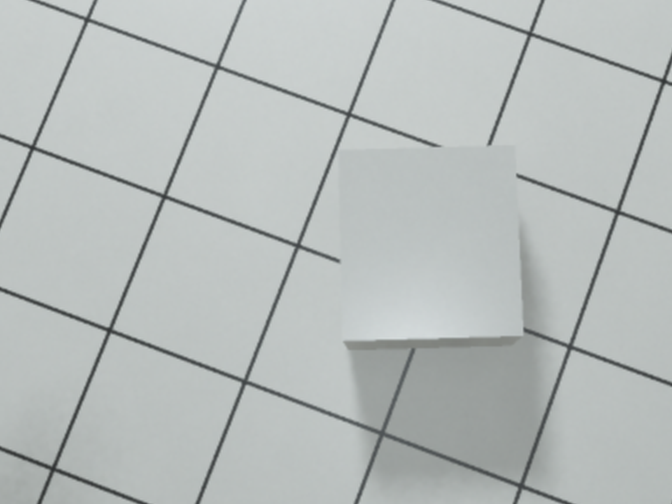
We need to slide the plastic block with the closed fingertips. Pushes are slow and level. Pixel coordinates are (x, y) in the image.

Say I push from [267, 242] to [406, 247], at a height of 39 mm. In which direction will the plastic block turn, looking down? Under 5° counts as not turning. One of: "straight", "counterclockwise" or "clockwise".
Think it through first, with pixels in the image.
In the image, it goes mostly right.
The center of mass is at [428, 251]. Projected to the push's height, it's at [429, 246].
The push's line passes through the center of mass.
Pushing right, through the center of mass, slides it with almost no turn.
Answer: straight
